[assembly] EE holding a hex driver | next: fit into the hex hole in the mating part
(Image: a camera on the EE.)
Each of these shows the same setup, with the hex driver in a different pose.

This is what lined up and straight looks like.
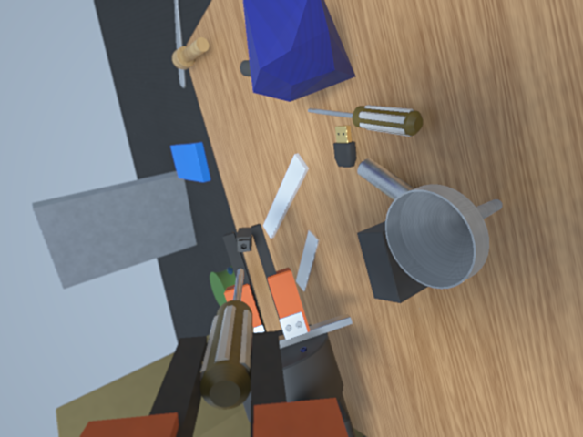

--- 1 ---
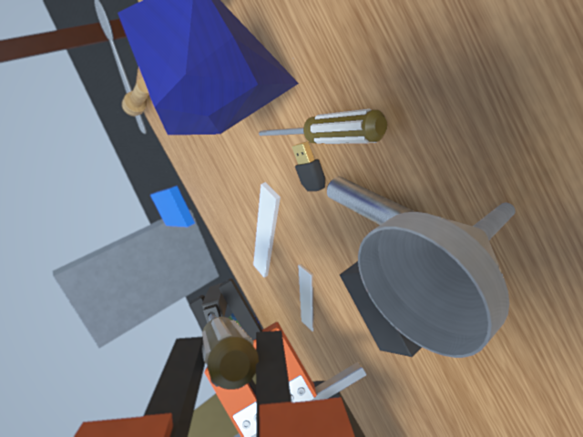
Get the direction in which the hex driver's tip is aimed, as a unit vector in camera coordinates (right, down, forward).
[-0.27, 0.13, 0.95]

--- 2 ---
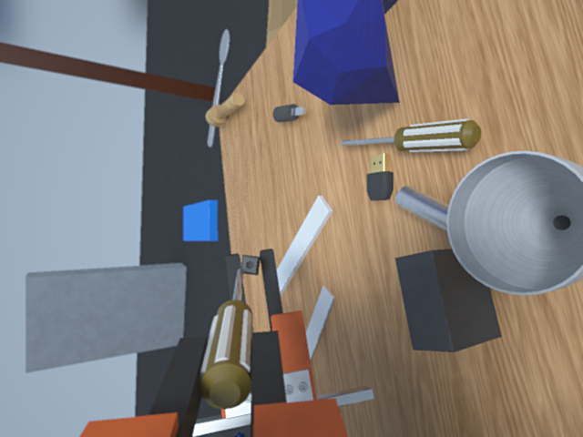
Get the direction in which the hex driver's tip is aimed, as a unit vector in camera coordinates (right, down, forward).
[-0.10, -0.18, 0.98]

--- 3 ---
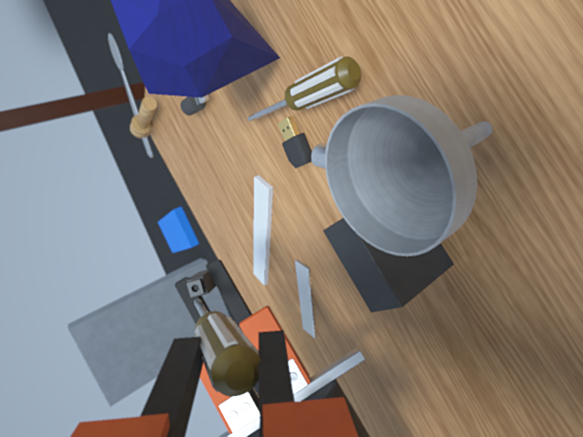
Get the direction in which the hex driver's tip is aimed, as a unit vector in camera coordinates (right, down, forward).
[-0.36, 0.02, 0.93]

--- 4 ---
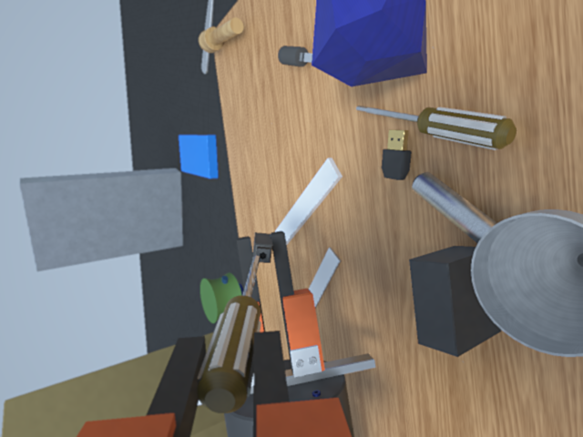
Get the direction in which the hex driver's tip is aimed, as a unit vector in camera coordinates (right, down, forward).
[0.01, -0.28, 0.96]

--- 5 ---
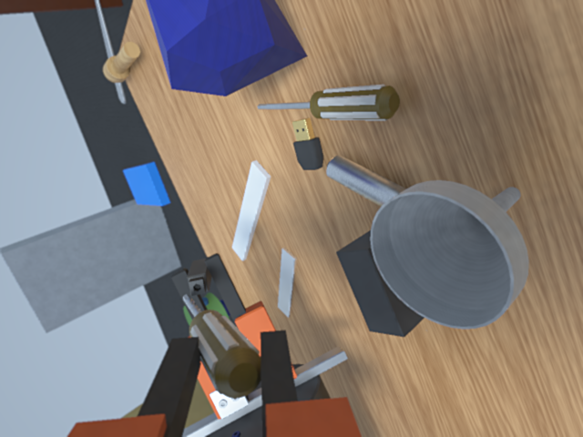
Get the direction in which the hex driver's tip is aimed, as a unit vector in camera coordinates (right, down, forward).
[-0.42, -0.02, 0.91]

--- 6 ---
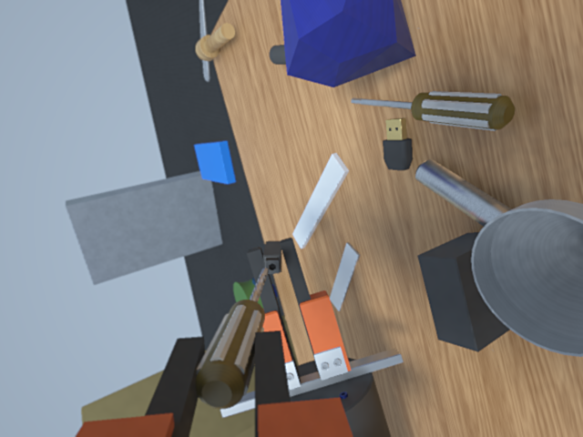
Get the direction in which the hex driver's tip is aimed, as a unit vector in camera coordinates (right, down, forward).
[0.06, -0.19, 0.98]
